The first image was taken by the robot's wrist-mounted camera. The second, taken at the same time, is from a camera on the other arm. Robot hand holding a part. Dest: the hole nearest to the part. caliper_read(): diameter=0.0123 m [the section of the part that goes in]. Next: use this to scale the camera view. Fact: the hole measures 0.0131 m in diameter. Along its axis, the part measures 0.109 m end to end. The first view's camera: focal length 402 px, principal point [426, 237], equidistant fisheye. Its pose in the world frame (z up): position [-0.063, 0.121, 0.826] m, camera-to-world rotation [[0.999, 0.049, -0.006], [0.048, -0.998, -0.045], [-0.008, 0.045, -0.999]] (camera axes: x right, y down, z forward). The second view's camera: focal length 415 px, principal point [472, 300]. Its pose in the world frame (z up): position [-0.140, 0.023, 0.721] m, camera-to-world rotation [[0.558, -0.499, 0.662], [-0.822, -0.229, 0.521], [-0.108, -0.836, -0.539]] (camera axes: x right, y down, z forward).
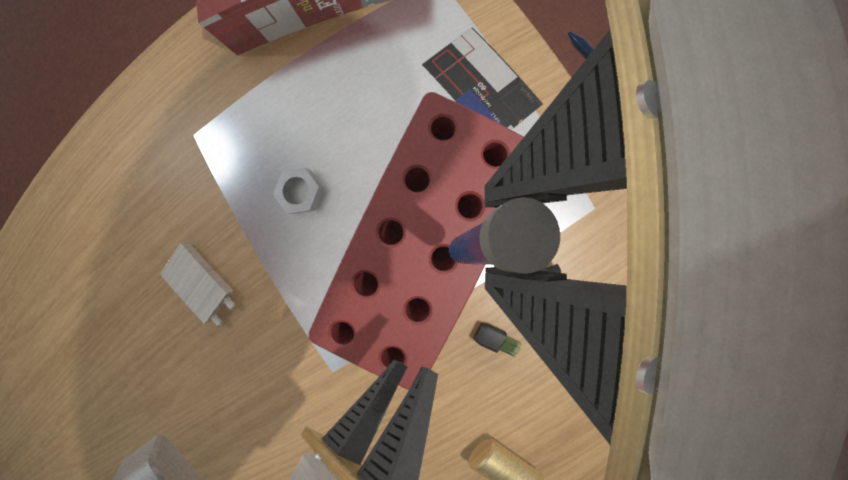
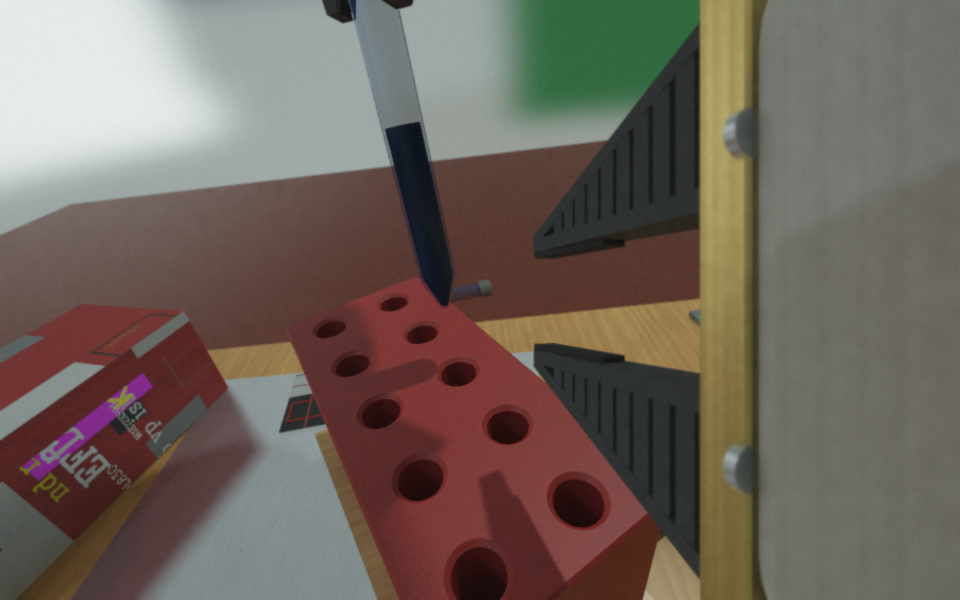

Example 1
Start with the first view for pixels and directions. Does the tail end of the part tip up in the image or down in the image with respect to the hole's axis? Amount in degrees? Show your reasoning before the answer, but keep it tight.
Leading end at [460, 250]
50 mm back along its center line: [477, 246]
If it were straight, that would be at [471, 261]
The difference has a component of 15.3 px up in the image
At about 2.96 px/mm, that's 15.3 / 2.96 = 5.2 mm
Its tail end leans asin(5.2 / 50) = 6° that way, so its leading end points down in the image
So: 6 degrees up
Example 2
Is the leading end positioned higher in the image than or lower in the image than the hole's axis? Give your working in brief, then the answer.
Leading end at [460, 250], hole at [443, 259]
Gap along the axis ≈ 22.9 mm
Pushed straight in, it lands at [456, 246]
Its miss has a component of 12.2 px up in the image
Scale that way ≈ 1.92 px/mm
Offset = 12.2 / 1.92 = 6.4 mm
So: Higher
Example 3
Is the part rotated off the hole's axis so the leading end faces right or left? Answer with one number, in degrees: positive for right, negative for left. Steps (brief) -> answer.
Leading end at [460, 250]
50 mm back along its center line: [477, 246]
If it were straight, that would be at [471, 261]
The difference has a component of 5.9 px right
At about 2.94 px/mm, that's 5.9 / 2.94 = 2.0 mm
Its tail end leans asin(2.0 / 50) = 2° that way, so its leading end points left
So: -2
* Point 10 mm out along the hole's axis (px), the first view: [444, 261]
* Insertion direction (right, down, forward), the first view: [0.01, -0.04, 1.00]
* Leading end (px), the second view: [445, 306]
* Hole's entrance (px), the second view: [458, 371]
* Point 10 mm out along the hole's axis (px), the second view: [454, 350]
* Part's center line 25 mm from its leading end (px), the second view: [429, 240]
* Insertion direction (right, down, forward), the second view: [0.11, 0.84, 0.54]
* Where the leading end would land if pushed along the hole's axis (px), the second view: [453, 355]
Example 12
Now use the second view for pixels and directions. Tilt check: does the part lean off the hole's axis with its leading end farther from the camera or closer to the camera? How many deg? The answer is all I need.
6 degrees closer
